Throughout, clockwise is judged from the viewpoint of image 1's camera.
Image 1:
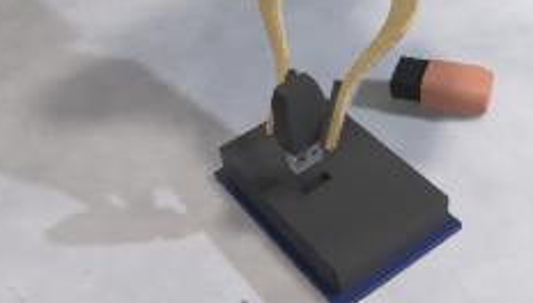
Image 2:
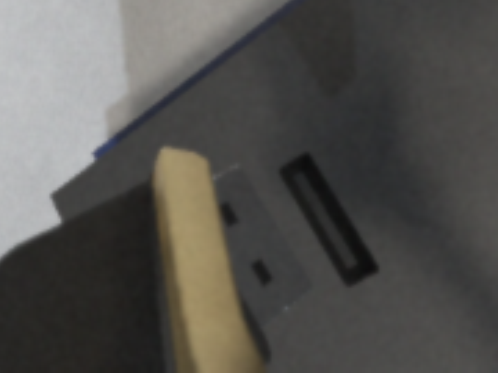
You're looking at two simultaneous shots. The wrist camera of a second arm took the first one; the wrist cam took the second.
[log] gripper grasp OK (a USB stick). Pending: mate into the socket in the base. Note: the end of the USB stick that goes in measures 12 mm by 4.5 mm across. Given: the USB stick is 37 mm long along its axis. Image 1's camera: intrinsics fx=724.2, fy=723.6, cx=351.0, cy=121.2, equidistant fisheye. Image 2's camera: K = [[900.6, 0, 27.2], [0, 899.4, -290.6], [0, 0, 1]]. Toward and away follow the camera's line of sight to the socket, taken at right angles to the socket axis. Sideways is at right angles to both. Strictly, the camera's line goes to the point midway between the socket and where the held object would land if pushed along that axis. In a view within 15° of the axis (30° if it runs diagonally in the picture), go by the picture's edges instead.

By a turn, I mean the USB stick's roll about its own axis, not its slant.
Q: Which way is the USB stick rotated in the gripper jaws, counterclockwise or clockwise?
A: Clockwise

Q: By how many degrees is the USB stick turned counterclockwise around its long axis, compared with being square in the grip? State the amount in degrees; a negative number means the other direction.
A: -31
